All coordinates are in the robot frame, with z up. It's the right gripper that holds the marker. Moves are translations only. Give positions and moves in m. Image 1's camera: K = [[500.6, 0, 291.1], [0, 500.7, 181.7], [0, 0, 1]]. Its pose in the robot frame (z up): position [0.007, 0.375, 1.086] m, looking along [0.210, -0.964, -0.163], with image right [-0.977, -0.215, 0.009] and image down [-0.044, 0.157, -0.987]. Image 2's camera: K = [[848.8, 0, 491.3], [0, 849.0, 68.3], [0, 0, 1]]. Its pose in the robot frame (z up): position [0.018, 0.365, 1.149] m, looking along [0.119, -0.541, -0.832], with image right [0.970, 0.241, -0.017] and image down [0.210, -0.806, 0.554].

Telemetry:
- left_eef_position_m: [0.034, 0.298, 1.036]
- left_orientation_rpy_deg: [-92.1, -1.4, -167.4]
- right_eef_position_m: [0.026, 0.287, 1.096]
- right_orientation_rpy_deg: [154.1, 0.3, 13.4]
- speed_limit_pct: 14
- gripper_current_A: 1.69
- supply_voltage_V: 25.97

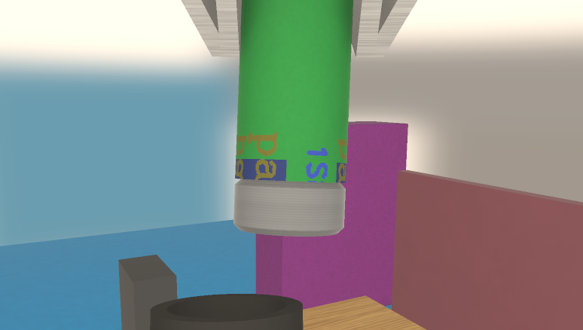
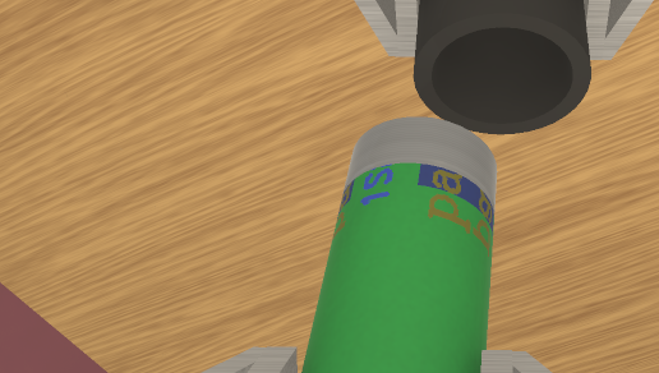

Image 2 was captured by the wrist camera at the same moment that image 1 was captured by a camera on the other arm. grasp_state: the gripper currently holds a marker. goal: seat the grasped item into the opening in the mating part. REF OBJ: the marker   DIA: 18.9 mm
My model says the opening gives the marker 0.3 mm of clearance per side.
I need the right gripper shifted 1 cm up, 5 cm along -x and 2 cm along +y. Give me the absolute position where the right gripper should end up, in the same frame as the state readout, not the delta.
[-0.024, 0.307, 1.106]
